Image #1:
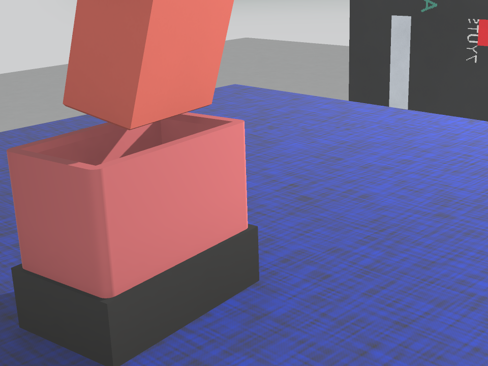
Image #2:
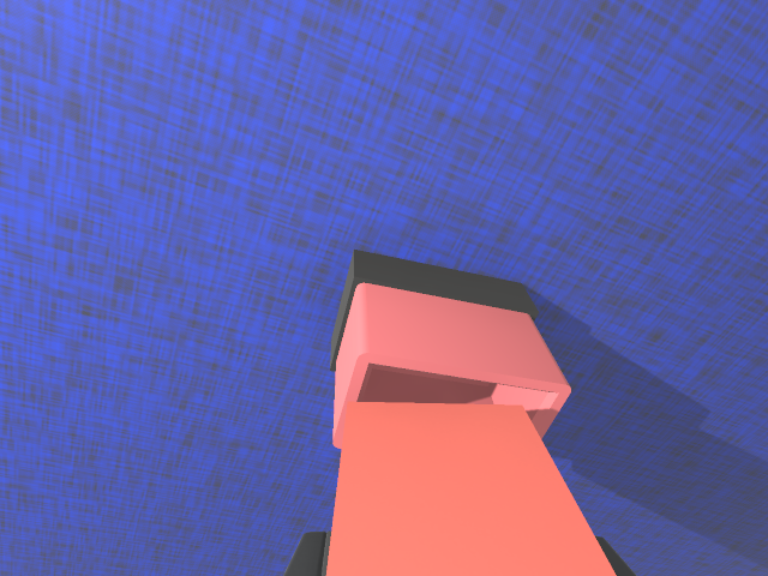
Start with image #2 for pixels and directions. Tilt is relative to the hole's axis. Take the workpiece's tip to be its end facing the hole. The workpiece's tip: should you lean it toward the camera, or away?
toward

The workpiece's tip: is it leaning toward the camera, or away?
away

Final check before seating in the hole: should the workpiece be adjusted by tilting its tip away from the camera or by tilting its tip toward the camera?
It should be adjusted by tilting its tip 15° toward the camera.

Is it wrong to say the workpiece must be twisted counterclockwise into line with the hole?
Yes

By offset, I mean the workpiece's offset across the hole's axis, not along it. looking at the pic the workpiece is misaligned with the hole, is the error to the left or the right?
to the left

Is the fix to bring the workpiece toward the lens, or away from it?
Away from the lens, 2 mm.

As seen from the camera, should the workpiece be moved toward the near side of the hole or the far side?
far
